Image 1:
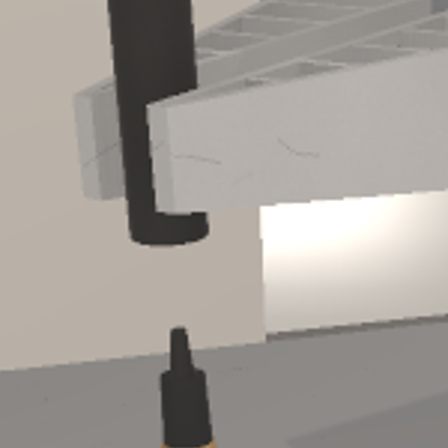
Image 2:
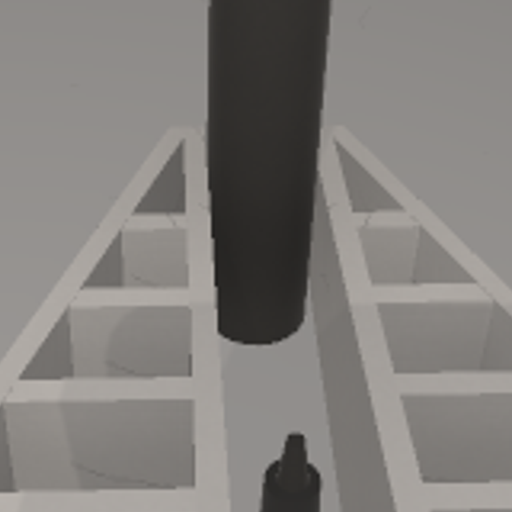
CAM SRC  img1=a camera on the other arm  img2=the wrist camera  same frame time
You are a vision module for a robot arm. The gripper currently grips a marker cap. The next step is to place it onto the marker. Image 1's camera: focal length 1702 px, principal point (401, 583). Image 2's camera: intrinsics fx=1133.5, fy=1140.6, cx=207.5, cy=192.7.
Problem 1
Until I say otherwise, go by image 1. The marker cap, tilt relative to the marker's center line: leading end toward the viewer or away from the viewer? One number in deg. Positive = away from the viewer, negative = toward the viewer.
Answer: 0

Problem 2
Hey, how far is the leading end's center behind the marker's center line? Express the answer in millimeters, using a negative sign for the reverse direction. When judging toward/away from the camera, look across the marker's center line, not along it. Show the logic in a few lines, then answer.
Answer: Image 1: leading end at (169, 236), marker at (178, 329)
Image 2: leading end at (254, 311), marker at (295, 440)
Let g be the gap along the axis, d the offset away from image 1's camera, and s the offset to the right in image 1
s ≈ -0.2 mm
In image 1 it looks 15.0 mm out along the axis: 0.96 g + 0.29 d = 15.0
In image 2 it looks -6.7 mm across the axis (right is positive): 0.84 d - 0.55 s = -6.7
Solving: g = 18.1 mm, d = -8.1 mm
So: -8.1
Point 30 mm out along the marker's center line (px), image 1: (163, 153)
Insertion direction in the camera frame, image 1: [0.03, 0.90, 0.43]
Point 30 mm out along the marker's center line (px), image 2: (310, 268)
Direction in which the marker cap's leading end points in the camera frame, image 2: [-0.01, 0.80, 0.60]
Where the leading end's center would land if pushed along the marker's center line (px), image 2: (249, 409)
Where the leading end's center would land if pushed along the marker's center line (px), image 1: (178, 343)

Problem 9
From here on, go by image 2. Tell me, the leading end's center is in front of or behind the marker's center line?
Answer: Behind
